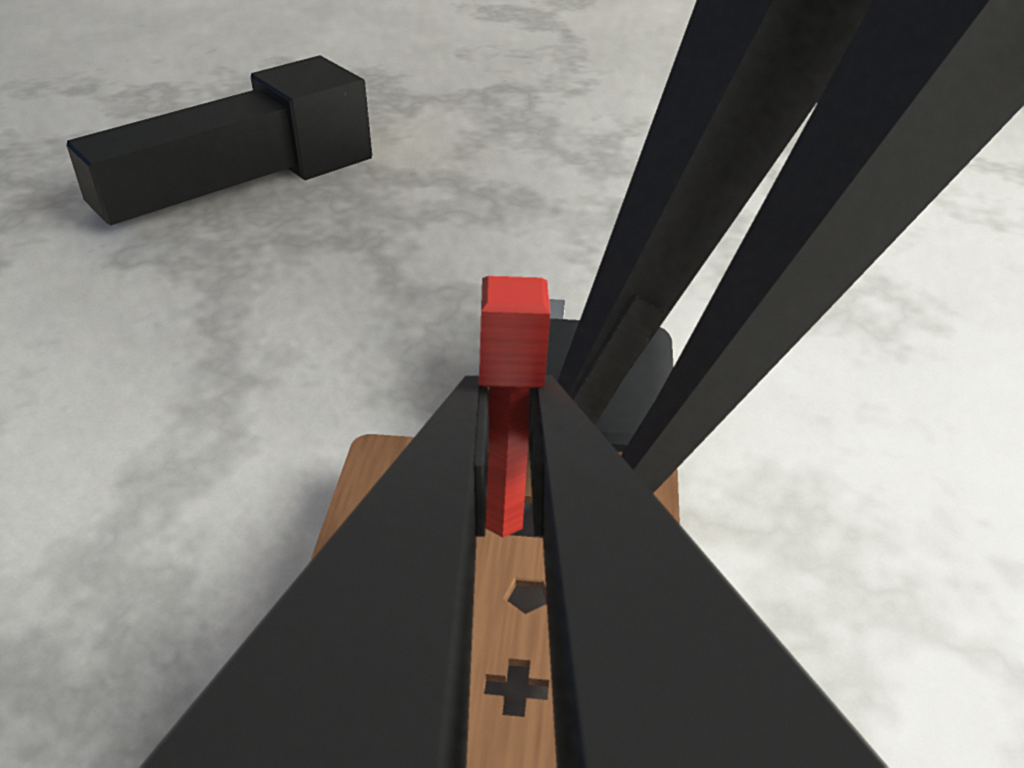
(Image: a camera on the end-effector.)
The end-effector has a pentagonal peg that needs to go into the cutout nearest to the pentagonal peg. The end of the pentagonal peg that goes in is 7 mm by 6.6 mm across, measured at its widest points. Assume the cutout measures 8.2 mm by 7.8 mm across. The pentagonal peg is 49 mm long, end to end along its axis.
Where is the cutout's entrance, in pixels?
(527, 594)
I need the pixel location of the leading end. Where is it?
(502, 524)
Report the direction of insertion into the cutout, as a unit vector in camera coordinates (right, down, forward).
[0.00, 0.78, 0.63]
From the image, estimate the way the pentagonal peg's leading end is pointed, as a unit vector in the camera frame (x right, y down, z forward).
[-0.05, 0.82, 0.57]
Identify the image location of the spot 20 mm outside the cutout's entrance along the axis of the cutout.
(528, 521)
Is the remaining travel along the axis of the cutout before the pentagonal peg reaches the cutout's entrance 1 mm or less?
no
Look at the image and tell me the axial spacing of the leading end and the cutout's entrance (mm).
15 mm
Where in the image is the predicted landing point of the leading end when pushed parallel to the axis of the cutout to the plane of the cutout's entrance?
(503, 579)
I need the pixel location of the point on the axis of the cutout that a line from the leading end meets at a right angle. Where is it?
(528, 539)
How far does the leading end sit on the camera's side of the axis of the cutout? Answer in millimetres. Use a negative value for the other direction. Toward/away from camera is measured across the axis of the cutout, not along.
-3
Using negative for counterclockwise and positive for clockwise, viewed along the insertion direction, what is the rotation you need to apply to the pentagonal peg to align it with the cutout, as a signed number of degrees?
+7°
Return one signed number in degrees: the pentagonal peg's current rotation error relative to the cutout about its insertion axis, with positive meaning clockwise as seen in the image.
-7
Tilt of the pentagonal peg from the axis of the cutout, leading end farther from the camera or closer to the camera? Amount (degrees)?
closer, 4°
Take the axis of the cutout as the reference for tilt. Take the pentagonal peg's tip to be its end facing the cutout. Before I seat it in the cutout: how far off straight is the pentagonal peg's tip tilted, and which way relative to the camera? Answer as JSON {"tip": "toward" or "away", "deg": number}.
{"tip": "toward", "deg": 4}
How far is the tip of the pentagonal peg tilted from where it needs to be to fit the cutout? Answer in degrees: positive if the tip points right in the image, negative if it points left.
-2°
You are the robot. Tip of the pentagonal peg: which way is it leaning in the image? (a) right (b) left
b
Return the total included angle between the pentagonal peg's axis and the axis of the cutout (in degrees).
5°
